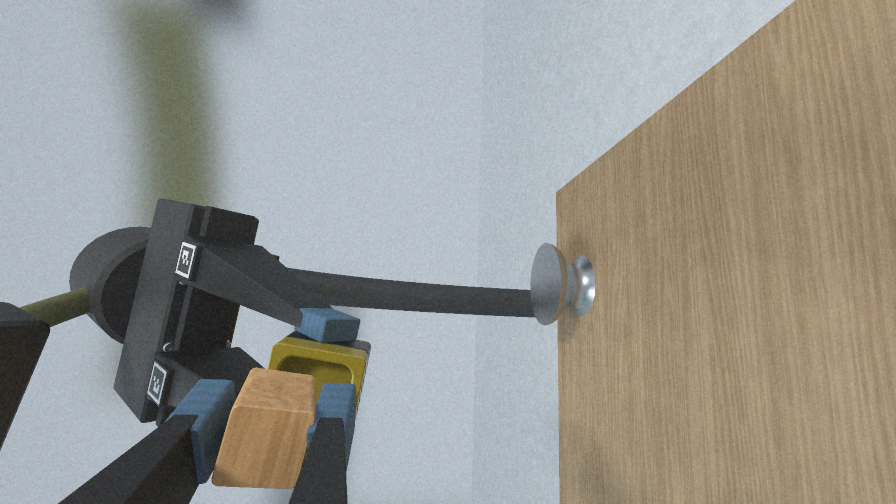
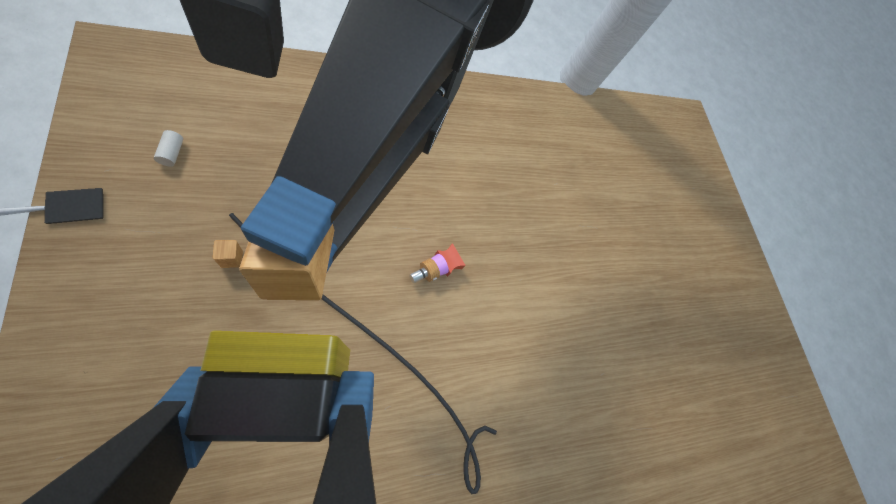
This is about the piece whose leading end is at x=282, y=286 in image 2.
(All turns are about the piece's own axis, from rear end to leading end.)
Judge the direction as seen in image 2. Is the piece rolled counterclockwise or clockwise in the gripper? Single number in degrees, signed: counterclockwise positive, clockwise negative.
11
